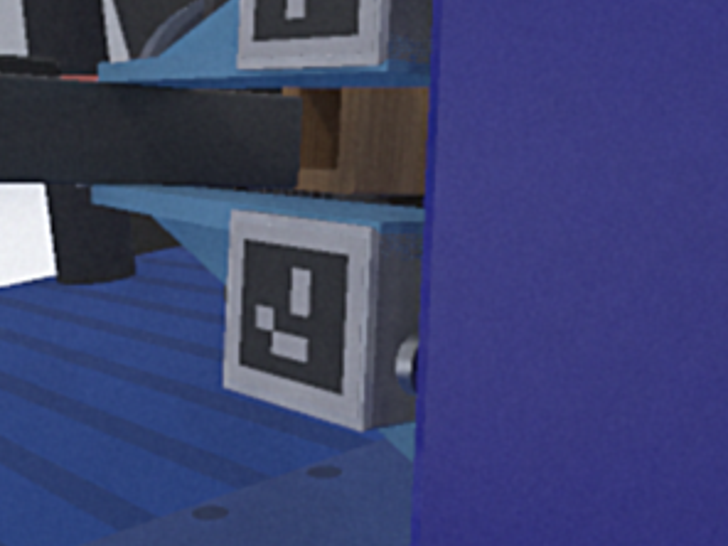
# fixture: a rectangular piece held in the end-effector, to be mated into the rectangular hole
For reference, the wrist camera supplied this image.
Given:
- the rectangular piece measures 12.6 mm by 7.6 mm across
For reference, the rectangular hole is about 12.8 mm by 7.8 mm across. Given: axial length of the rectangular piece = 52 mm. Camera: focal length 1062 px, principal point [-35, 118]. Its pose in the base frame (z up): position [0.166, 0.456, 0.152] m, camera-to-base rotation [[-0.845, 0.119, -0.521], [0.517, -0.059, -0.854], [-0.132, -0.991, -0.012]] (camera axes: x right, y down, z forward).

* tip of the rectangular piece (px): [279, 141]
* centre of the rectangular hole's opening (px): [318, 125]
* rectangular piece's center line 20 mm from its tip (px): [171, 136]
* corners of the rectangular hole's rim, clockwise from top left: [299, 81], [342, 80], [338, 171], [294, 168]
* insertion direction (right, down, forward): [0.86, 0.06, 0.51]
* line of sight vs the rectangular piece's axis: 42.5°
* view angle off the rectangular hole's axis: 40.7°
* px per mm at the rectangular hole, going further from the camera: 5.6
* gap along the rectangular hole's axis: 8 mm
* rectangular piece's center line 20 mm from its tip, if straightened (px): [171, 134]
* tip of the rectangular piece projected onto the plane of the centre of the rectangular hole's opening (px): [317, 143]
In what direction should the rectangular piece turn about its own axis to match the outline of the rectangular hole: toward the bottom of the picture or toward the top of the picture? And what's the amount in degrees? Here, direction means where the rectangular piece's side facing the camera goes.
0.0°
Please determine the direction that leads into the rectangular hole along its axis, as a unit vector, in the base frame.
[-0.98, 0.00, -0.18]
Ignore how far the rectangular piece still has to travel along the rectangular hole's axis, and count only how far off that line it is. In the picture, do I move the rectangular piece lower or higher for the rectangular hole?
Move it higher in the picture.
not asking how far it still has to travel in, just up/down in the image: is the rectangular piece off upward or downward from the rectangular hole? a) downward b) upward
a
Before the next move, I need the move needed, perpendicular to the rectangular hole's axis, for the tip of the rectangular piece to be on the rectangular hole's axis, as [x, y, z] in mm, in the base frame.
[-0.5, 0.2, 2.6]
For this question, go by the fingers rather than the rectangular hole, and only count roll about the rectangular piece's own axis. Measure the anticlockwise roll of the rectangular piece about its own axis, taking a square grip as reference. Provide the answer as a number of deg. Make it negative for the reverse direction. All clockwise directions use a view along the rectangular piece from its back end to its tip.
0.0
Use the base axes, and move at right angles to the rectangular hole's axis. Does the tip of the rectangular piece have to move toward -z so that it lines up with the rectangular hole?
no
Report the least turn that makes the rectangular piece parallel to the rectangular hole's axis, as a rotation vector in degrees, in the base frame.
[0, -1, 0]
